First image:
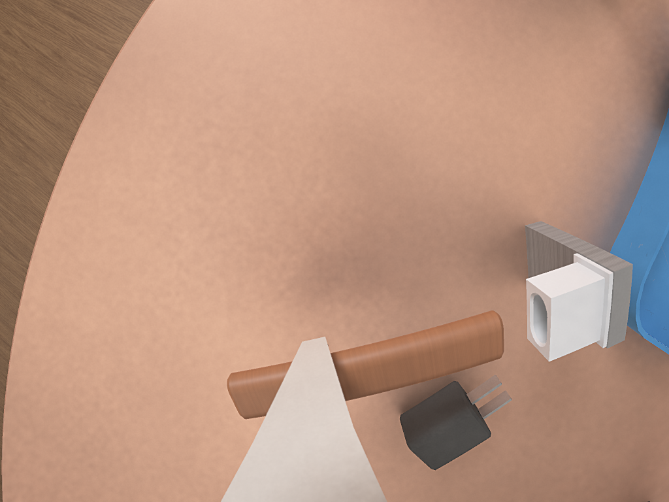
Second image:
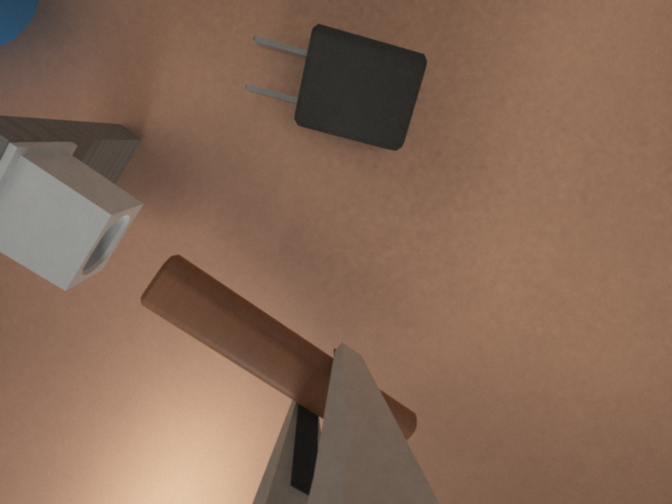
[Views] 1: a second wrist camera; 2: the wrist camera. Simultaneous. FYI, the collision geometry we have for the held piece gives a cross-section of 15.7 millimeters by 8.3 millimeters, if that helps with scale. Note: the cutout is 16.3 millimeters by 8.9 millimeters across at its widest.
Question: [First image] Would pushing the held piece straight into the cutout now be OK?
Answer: Yes. It's lined up and straight, so slide it straight in.
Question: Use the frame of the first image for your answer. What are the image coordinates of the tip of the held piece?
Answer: (499, 333)
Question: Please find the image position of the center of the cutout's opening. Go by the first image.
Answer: (538, 320)
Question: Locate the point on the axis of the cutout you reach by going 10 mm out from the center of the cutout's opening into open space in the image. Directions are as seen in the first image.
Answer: (509, 330)
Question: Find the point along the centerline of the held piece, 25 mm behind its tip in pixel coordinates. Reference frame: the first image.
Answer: (418, 357)
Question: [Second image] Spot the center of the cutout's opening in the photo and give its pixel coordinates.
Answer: (106, 245)
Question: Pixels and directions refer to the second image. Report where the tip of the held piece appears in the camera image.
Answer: (156, 277)
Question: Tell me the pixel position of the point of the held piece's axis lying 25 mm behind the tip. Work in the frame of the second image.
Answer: (242, 332)
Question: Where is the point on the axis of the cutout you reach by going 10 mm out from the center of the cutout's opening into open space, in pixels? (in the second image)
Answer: (144, 269)
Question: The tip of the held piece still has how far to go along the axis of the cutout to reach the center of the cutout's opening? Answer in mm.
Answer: 13.4 mm
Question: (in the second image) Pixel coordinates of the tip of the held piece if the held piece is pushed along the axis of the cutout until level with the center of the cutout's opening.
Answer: (106, 245)
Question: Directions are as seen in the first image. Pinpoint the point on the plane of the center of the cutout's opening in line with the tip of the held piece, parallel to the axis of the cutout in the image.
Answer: (538, 320)
